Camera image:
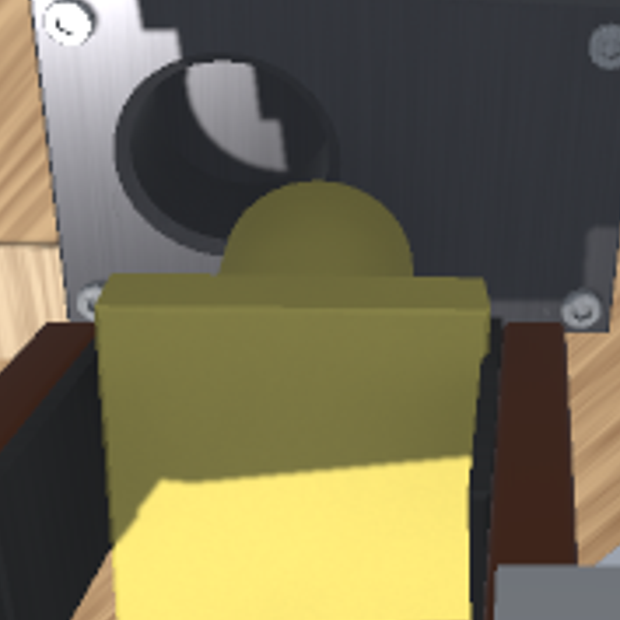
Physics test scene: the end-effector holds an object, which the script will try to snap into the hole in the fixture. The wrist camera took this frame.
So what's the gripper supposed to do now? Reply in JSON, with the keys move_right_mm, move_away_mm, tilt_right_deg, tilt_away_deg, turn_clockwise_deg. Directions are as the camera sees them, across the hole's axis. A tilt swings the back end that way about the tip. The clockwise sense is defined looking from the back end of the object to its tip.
{"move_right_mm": -16.4, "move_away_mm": -13.9, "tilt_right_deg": 0, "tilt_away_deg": 7, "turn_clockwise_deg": 0}
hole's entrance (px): (228, 159)
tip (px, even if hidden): (319, 264)
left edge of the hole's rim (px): (128, 138)
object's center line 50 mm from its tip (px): (304, 419)
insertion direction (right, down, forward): [-0.11, -0.47, 0.87]
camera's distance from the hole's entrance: 18.6 cm
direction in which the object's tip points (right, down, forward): [-0.14, -0.37, 0.92]
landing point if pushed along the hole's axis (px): (320, 259)
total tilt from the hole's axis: 7 degrees
